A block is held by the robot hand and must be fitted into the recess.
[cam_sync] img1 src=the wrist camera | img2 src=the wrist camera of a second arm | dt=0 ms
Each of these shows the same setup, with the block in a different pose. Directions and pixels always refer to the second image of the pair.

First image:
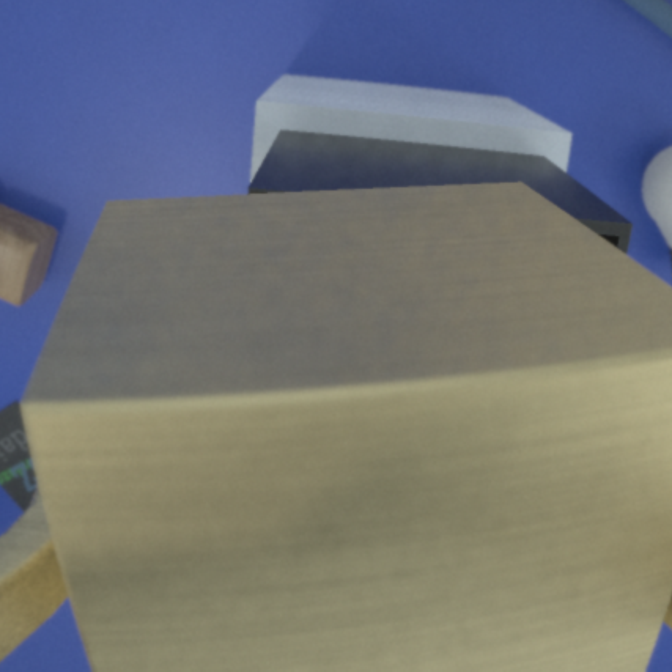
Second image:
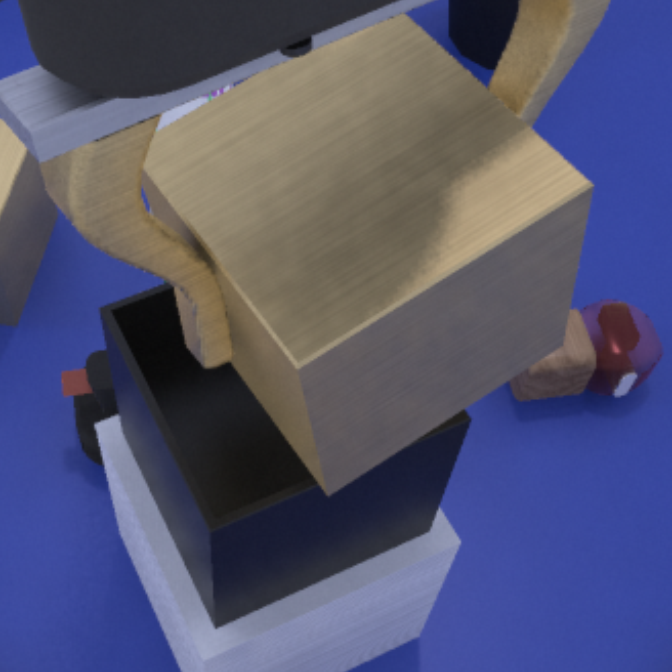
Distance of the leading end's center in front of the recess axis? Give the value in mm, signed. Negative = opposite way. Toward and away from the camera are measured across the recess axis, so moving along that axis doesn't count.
-3.7
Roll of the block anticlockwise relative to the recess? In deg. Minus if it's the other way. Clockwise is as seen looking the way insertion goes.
6
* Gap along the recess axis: 13.0 mm

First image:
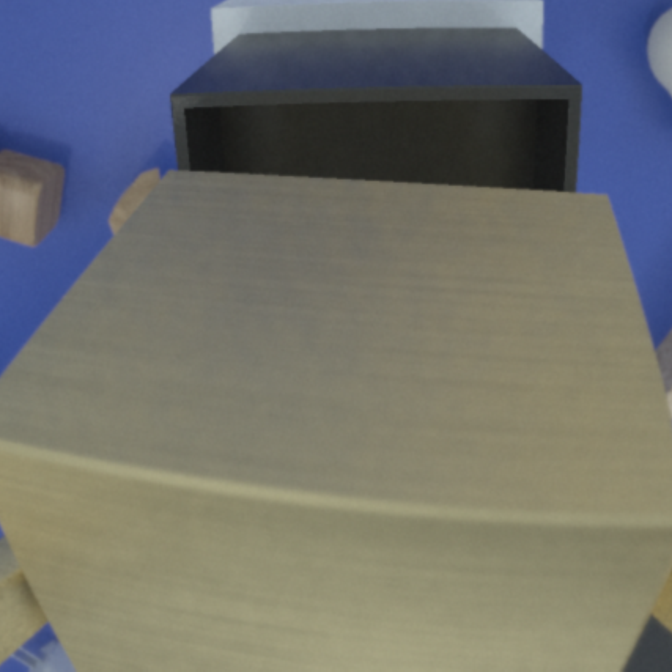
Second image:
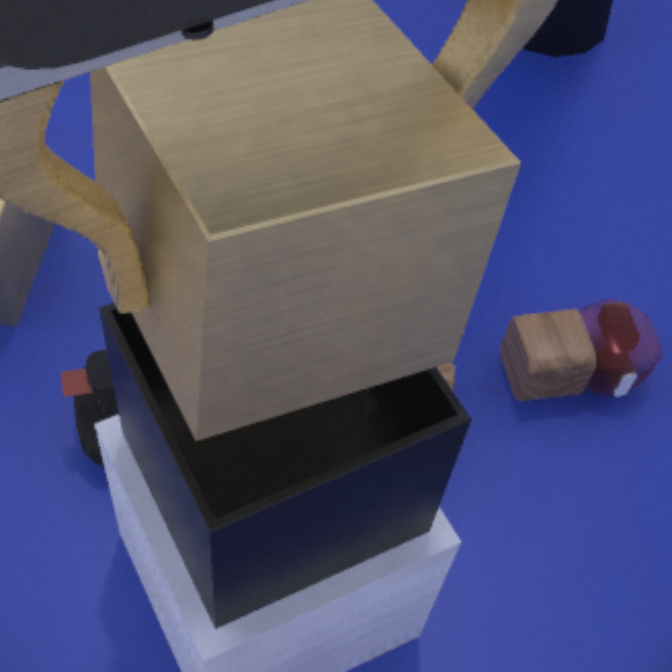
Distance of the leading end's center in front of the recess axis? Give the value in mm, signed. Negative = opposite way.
-4.7
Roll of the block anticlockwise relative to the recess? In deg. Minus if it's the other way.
-2
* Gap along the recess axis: 15.6 mm
